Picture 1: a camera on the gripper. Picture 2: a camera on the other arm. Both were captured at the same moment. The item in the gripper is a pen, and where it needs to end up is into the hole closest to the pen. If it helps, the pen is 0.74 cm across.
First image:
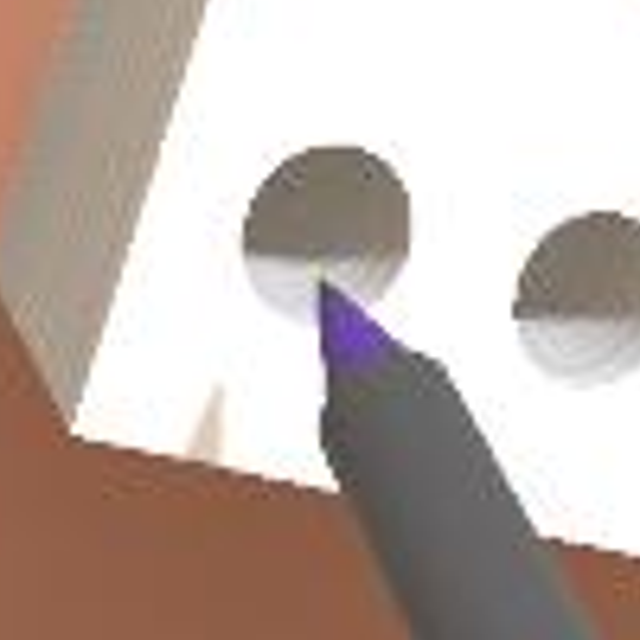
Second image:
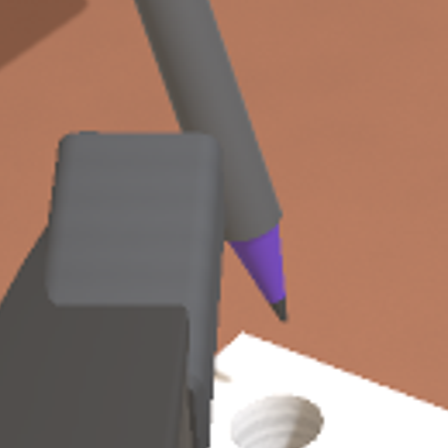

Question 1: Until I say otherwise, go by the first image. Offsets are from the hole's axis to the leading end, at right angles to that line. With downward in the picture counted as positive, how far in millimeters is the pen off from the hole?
-1 mm
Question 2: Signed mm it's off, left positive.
4 mm
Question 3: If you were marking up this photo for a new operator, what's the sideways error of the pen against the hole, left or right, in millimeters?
Left, 4 mm
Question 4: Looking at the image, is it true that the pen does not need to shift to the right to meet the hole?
No
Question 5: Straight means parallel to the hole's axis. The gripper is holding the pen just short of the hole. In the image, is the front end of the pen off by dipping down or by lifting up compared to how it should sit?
up
